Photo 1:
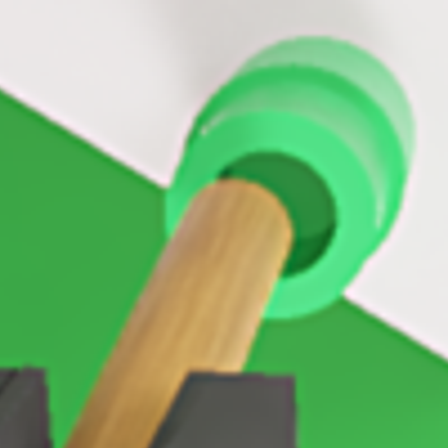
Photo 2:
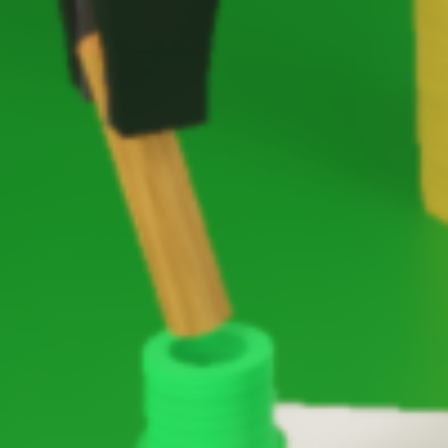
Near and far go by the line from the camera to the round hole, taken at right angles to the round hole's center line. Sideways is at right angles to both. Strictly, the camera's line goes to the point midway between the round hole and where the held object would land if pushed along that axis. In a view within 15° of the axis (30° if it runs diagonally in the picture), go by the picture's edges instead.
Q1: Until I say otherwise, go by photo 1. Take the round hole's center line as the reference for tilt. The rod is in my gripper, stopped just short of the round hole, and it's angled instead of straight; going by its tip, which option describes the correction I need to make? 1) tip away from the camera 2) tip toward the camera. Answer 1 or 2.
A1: 1

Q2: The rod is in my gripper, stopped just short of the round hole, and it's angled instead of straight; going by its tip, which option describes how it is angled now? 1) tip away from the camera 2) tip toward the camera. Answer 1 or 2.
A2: 2

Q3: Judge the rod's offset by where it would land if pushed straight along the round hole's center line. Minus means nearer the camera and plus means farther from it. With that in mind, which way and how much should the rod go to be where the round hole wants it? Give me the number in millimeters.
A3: -1.7 mm

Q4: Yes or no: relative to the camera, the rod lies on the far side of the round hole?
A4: Yes

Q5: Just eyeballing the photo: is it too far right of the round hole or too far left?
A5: It's too far left.

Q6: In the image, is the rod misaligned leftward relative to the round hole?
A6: Yes

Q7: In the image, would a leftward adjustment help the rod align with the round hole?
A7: No
